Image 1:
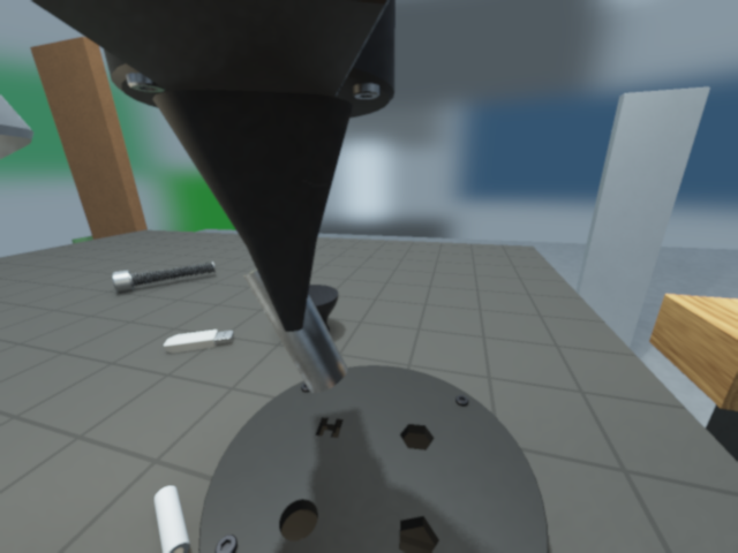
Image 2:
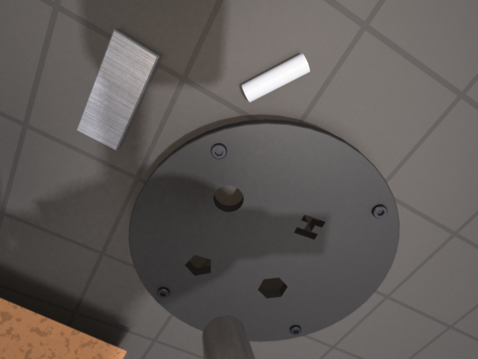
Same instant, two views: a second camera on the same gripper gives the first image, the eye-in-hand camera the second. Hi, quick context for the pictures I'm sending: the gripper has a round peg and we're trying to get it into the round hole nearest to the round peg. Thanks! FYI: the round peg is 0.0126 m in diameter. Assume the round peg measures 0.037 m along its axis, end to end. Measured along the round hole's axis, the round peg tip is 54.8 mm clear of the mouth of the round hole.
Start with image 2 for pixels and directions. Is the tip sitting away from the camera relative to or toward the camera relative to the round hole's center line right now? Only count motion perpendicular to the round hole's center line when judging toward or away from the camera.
Away
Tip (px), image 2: [224, 336]
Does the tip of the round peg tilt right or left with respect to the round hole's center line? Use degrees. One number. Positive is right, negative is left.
-9
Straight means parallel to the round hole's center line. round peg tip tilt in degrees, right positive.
-9
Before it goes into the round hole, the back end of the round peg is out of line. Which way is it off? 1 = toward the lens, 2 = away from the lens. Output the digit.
1
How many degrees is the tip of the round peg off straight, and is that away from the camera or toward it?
23°, away from the camera
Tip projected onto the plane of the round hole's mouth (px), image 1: [338, 506]
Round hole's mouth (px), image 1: [298, 518]
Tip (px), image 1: [328, 377]
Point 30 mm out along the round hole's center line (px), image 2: [225, 243]
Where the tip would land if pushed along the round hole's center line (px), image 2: [230, 225]
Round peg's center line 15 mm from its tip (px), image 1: [304, 334]
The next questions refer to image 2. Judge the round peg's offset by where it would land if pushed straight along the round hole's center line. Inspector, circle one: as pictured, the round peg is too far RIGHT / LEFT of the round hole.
Right
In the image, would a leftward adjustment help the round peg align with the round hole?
Yes
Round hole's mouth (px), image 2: [228, 199]
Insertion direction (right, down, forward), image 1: [0.02, 0.94, 0.33]
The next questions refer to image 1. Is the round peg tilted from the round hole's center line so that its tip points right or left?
Right
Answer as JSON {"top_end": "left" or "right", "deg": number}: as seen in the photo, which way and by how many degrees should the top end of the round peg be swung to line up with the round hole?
{"top_end": "right", "deg": 21}
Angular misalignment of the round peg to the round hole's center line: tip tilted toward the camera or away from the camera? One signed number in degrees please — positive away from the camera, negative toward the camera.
-12
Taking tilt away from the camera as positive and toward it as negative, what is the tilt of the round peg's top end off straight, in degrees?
+12°
